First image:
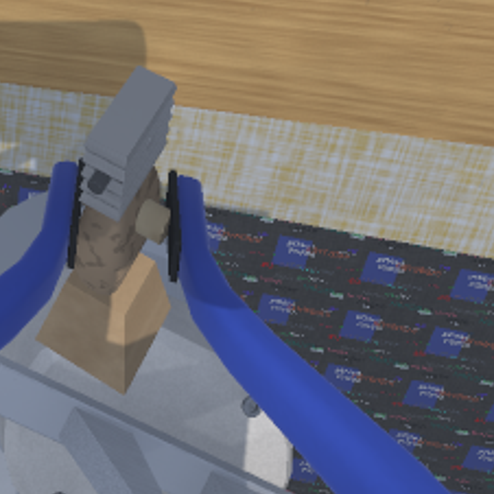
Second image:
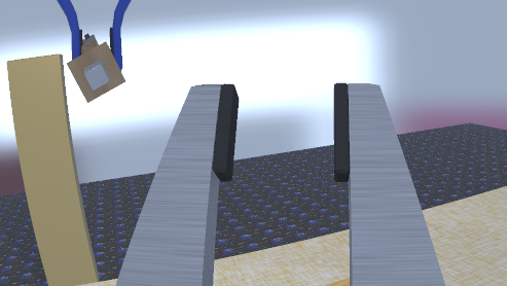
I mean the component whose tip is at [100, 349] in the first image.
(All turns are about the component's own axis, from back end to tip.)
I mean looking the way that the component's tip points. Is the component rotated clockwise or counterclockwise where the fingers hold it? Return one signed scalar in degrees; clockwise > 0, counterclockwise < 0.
24

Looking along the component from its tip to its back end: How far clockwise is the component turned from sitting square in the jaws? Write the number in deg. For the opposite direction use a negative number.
-24

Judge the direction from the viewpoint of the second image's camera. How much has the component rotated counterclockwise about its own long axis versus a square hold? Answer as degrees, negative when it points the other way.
24

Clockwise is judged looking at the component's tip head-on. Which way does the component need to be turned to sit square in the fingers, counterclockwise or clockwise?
clockwise
